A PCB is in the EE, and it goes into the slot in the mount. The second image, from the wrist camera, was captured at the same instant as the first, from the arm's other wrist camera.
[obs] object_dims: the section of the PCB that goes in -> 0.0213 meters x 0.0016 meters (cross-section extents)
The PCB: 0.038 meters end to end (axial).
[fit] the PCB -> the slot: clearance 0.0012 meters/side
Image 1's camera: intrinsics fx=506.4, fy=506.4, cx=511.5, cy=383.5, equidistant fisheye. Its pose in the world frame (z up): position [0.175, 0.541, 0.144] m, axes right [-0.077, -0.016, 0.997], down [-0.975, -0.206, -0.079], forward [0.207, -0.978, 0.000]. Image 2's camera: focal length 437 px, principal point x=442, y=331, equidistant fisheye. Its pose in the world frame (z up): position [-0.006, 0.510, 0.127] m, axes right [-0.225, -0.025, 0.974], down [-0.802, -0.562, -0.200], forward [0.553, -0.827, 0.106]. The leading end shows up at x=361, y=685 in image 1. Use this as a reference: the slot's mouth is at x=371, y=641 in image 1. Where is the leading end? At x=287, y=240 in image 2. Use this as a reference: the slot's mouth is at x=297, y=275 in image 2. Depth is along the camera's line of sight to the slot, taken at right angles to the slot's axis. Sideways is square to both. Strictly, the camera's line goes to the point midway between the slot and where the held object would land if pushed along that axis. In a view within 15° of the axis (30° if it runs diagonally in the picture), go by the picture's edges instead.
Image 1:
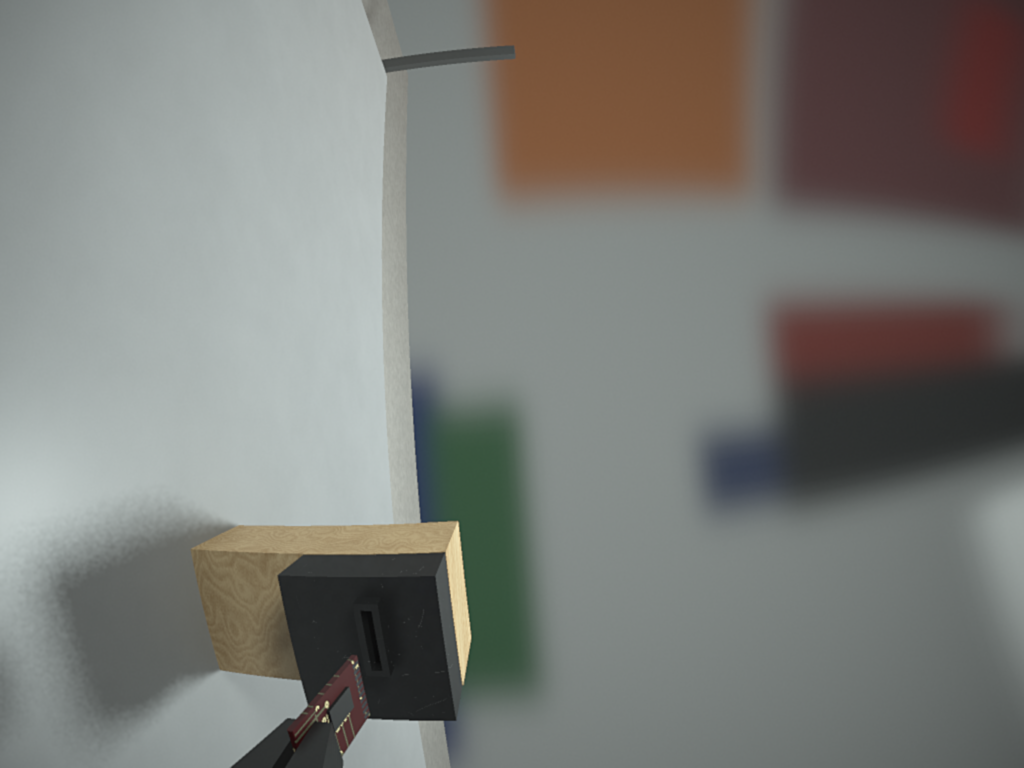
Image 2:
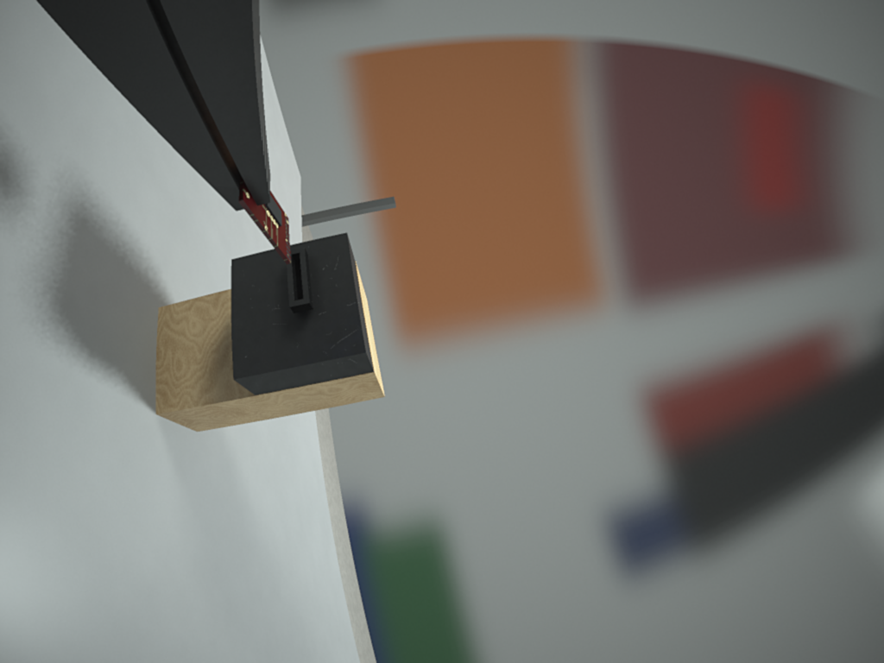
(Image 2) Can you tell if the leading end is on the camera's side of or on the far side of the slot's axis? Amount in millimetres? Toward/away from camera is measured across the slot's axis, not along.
Camera's side, 2.1 mm
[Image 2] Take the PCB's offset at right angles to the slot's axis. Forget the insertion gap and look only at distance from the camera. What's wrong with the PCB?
Too close to the camera.
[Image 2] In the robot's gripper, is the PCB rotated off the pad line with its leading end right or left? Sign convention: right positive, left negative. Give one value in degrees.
7
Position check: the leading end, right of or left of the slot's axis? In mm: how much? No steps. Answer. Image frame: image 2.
Right, 3.0 mm
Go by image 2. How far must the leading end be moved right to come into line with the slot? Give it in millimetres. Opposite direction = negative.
-3.0
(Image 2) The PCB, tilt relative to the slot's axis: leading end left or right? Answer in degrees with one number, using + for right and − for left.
7
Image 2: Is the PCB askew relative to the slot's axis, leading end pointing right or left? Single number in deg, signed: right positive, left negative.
7
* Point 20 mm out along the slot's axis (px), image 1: x=354, y=671
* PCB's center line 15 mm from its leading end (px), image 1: x=340, y=713
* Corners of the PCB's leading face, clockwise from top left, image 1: x=351, y=654, x=357, y=655, x=370, y=714, x=365, y=713
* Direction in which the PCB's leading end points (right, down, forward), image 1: [0.12, 0.00, 0.99]
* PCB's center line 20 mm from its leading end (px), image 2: x=265, y=209
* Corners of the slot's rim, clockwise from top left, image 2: x=291, y=254, x=299, y=252, x=303, y=298, x=294, y=300
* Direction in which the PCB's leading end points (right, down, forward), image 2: [0.10, 0.37, 0.93]
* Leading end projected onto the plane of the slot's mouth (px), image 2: x=305, y=276
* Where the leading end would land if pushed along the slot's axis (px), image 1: x=382, y=644
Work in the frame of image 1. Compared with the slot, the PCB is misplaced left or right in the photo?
Right
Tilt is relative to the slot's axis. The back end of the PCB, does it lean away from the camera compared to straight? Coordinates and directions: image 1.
Yes
